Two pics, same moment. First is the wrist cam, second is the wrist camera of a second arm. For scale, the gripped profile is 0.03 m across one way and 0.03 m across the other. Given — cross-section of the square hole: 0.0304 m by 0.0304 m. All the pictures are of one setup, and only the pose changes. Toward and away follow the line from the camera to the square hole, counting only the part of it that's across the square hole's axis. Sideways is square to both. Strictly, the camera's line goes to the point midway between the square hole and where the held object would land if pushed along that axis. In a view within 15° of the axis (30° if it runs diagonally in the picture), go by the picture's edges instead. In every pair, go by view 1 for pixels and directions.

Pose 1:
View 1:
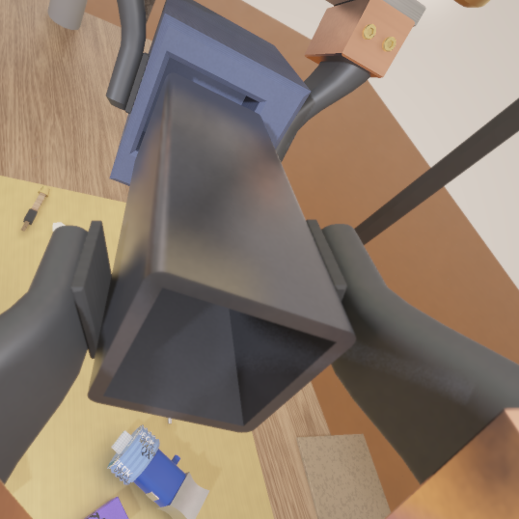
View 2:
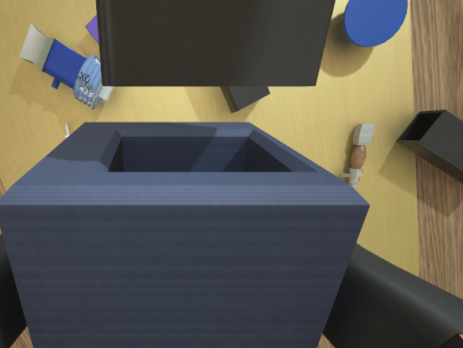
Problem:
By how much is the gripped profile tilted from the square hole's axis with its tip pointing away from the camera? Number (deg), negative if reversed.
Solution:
0
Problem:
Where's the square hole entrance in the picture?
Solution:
(195, 129)
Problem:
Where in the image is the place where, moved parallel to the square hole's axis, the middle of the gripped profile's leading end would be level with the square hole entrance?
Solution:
(195, 128)

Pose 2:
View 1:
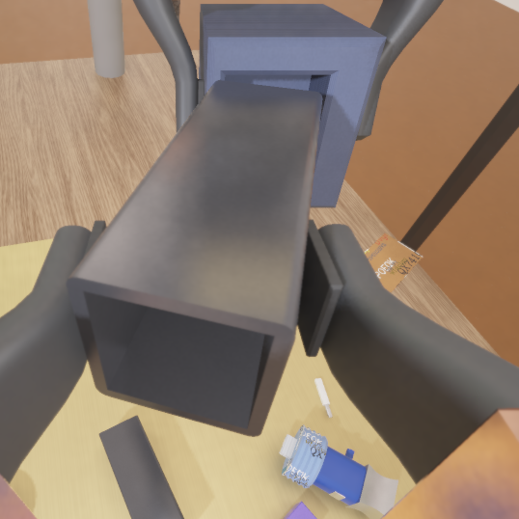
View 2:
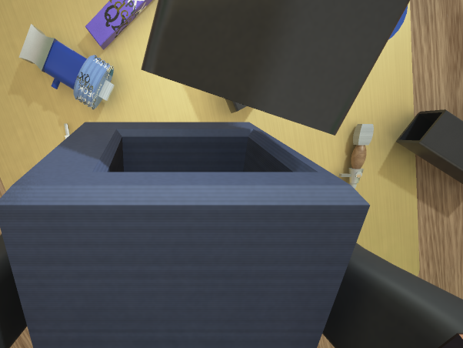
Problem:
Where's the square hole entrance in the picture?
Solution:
(271, 130)
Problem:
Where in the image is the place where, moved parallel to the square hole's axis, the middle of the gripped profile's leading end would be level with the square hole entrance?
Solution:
(254, 129)

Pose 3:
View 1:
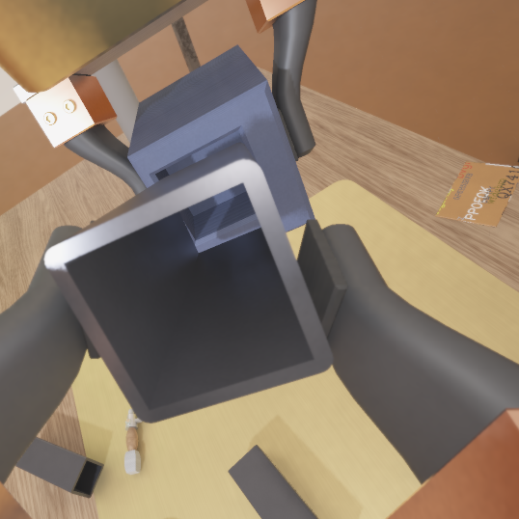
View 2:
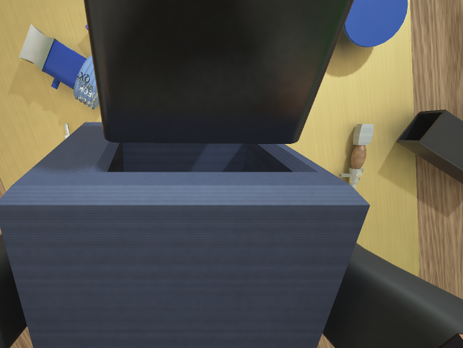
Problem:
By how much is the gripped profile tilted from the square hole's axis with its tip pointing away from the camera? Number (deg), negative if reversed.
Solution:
20
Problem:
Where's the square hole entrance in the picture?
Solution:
(215, 192)
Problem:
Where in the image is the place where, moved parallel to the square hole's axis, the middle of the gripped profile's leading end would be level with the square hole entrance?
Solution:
(215, 192)

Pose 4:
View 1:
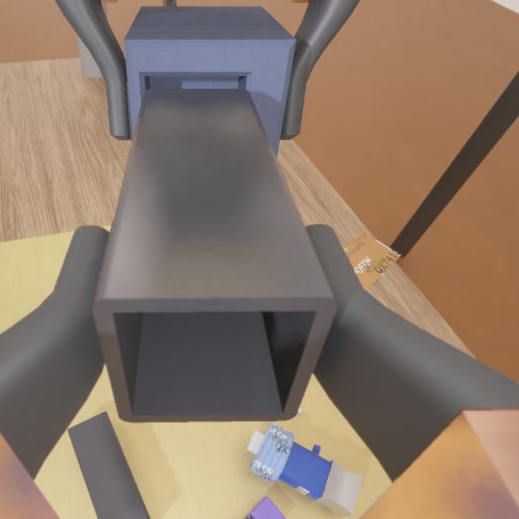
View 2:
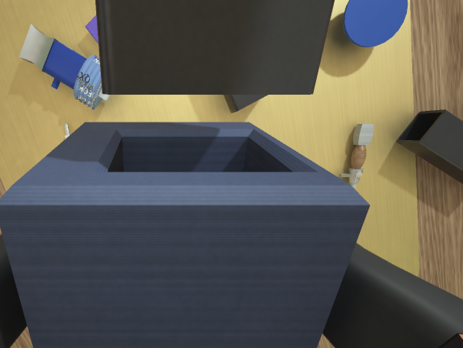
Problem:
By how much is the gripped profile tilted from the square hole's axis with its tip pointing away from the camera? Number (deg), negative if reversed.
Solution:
0
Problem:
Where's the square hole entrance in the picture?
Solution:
(195, 129)
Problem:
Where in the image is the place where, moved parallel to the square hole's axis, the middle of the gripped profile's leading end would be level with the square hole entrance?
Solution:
(195, 129)

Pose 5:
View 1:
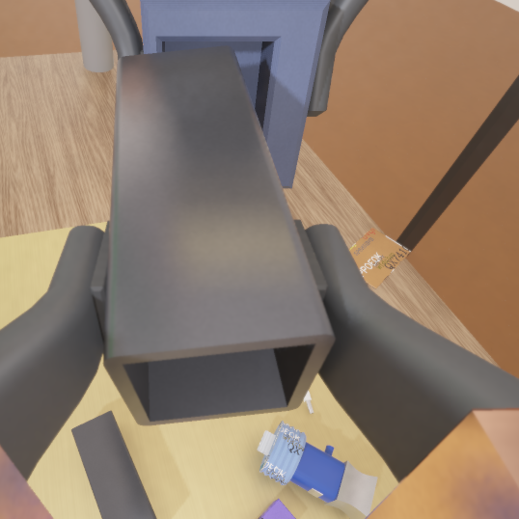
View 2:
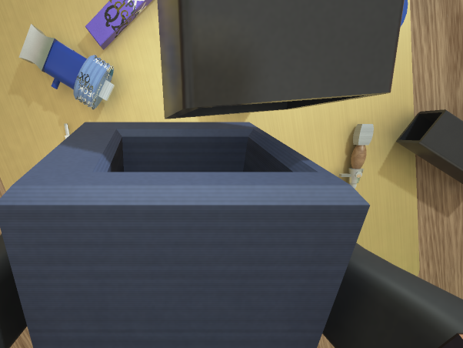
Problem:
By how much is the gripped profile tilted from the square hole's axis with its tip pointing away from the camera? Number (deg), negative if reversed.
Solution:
-12
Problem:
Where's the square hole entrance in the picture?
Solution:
(215, 102)
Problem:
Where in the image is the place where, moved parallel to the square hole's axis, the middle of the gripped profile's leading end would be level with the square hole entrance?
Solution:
(180, 100)
